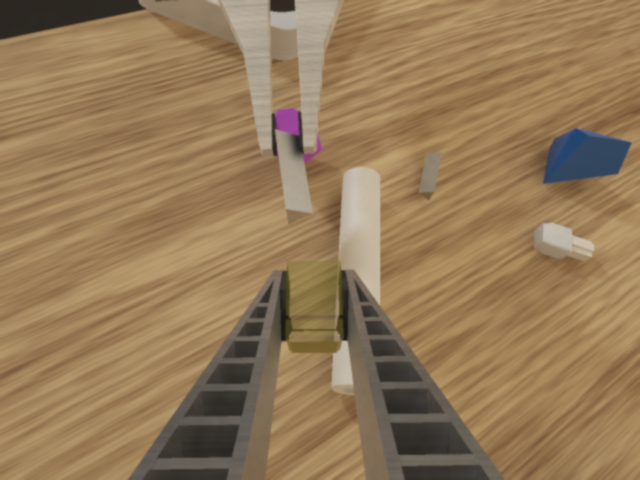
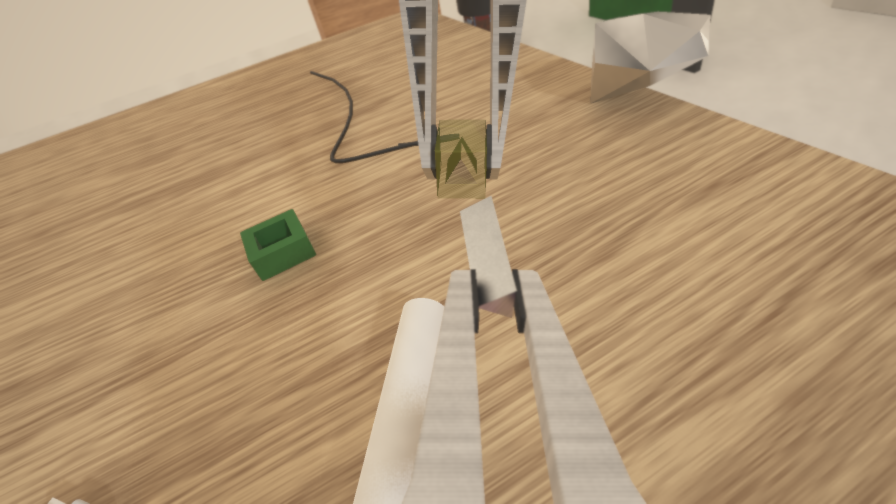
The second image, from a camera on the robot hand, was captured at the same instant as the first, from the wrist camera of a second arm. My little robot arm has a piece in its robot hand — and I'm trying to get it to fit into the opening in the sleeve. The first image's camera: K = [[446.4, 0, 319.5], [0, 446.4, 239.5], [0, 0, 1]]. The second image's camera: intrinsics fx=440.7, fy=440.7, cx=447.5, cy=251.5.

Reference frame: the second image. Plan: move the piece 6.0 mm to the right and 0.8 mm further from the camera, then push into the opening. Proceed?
No. That move goes the wrong way. Swing the piece's rear end 8 degrees to the left and 4 degrees nearer to the camera, pivoting on its tip. Turn it 32 degrees anticlockwise, as seen from its rear end. Move the piece 6.0 mm to the left and 0.8 mm further from the camera. Then guide it straight in.
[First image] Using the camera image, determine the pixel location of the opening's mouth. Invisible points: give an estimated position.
(314, 271)
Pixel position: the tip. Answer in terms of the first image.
(295, 215)
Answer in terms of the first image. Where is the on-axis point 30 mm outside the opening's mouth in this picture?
(313, 190)
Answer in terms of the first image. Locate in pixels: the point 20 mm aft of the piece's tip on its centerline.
(288, 168)
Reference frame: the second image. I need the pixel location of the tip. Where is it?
(480, 210)
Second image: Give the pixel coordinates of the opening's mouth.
(460, 176)
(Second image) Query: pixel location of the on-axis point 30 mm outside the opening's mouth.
(457, 234)
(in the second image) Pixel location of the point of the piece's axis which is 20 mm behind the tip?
(491, 259)
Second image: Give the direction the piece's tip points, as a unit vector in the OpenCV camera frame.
[-0.09, -0.70, 0.71]
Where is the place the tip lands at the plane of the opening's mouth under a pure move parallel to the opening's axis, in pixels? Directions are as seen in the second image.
(479, 174)
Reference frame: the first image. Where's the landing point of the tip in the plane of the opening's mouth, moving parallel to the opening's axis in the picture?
(295, 270)
